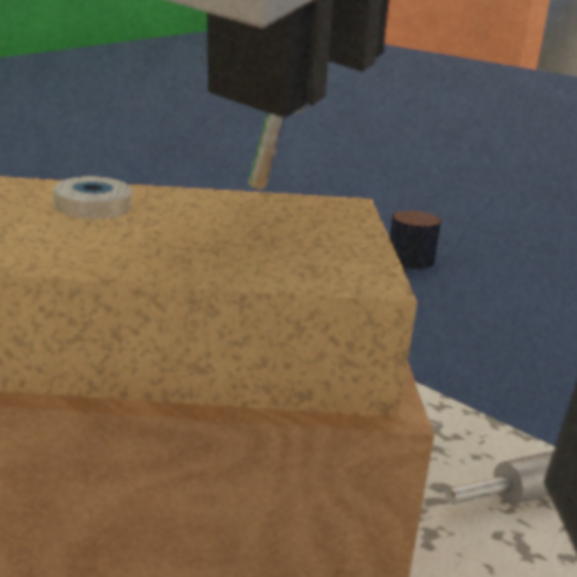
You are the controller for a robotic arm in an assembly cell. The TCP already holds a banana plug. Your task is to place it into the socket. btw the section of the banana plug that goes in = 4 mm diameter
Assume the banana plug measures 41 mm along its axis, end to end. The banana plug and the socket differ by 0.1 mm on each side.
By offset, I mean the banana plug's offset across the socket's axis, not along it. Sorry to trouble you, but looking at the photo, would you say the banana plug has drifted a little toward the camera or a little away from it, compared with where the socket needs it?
away
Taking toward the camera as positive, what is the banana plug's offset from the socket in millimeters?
-5.2 mm
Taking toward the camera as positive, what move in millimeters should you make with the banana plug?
5.2 mm
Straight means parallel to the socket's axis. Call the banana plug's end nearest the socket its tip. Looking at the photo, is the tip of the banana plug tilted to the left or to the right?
To the left.
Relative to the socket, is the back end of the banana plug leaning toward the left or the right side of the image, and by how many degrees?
Toward the right side, 10 degrees
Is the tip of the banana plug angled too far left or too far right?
Too far left
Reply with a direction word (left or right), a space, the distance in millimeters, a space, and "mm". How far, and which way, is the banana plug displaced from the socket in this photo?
right 33.9 mm
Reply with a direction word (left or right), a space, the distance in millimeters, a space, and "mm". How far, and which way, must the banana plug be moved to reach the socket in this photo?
left 33.9 mm
